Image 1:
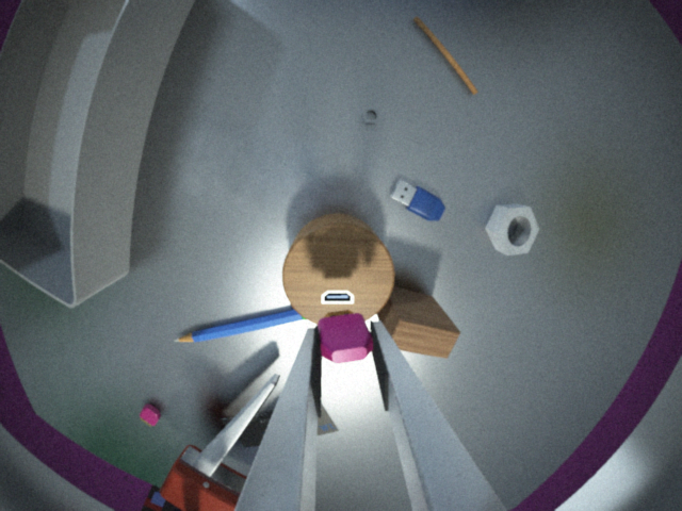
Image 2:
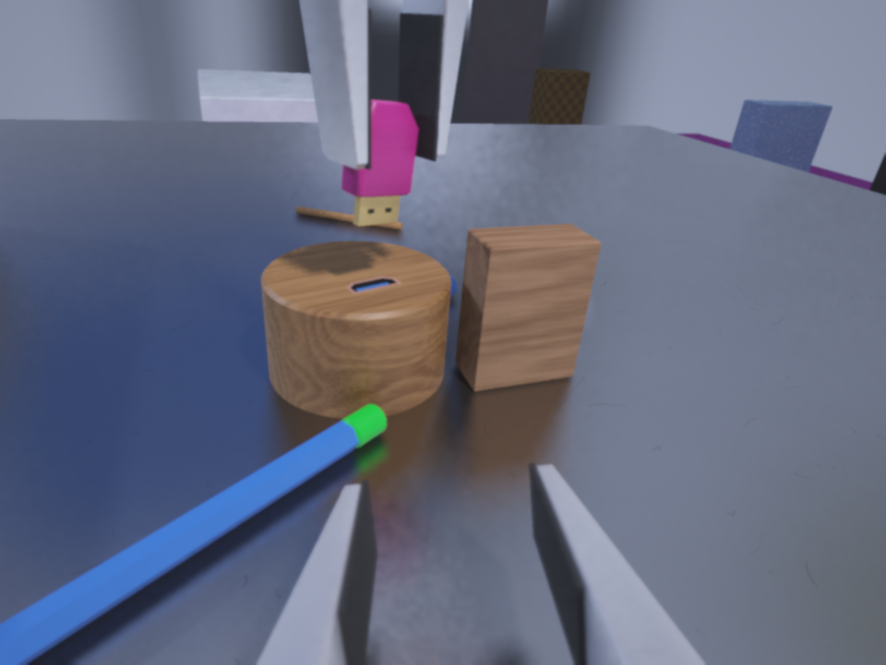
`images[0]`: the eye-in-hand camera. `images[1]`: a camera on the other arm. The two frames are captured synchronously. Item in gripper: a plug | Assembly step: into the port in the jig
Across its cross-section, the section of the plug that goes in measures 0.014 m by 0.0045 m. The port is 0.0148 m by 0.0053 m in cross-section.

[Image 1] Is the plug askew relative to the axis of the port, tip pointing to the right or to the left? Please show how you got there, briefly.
Tip at (338, 315)
30 mm back along its center line: (348, 351)
If it were straight, that would be at (341, 351)
The difference has a component of 7.4 px to the right
At about 2.65 px/mm, that's 7.4 / 2.65 = 2.8 mm
Its rear end leans asin(2.8 / 30) = 5° that way, so its tip points to the left
Final answer: Left

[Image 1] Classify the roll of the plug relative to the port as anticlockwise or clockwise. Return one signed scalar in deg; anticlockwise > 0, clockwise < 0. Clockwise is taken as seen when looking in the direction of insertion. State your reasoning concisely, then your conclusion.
Across its tip, its midline runs from (323, 317) to (353, 313)
Matched to the port, that would run from (323, 315) to (353, 314)
So it's rolled about 6° anticlockwise
Final answer: +6
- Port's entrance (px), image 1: (337, 297)
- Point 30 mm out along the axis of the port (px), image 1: (339, 325)
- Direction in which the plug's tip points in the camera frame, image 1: [-0.13, -0.27, 0.95]
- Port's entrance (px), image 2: (372, 284)
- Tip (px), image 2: (373, 222)
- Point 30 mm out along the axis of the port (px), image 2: (373, 187)
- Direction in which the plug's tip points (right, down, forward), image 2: [-0.14, 0.89, 0.43]
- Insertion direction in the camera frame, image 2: [-0.07, 0.87, 0.48]
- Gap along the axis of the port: 19.7 mm
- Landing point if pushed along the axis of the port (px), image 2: (373, 284)
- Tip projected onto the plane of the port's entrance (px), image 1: (337, 297)

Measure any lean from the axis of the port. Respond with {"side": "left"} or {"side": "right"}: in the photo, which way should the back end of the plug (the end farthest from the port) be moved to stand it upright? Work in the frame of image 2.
{"side": "left"}
